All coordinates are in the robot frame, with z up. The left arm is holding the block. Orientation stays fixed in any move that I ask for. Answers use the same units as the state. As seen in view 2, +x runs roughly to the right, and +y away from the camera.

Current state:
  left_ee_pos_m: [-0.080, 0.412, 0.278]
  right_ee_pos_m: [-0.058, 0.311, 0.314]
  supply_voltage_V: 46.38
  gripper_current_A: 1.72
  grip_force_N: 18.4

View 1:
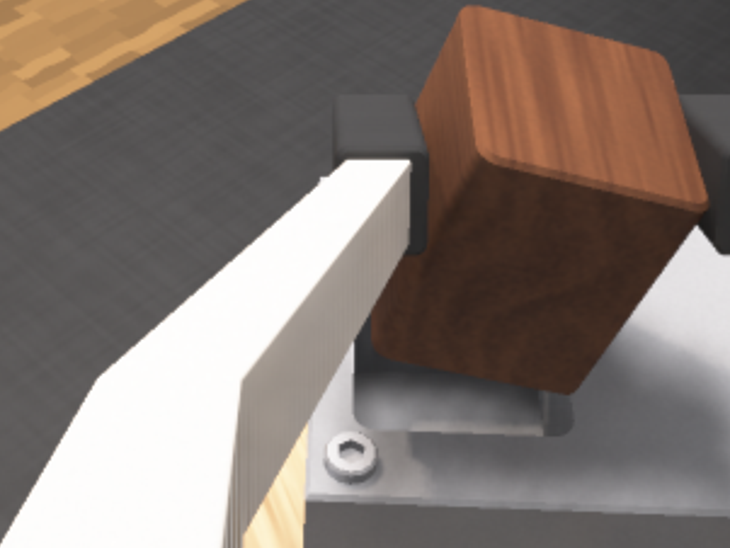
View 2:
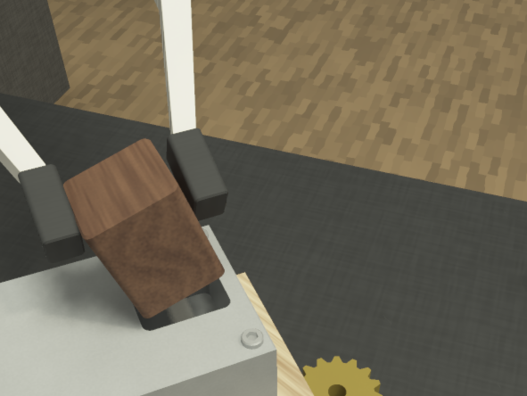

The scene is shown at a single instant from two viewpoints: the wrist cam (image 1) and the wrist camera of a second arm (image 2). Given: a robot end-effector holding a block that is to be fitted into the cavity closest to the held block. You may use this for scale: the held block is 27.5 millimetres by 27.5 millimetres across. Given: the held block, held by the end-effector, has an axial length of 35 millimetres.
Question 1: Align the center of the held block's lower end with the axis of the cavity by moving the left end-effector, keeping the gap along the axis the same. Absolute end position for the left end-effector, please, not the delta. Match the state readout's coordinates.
[-0.080, 0.413, 0.278]
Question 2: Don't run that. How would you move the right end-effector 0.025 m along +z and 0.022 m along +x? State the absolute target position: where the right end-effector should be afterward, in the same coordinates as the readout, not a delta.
[-0.036, 0.311, 0.339]
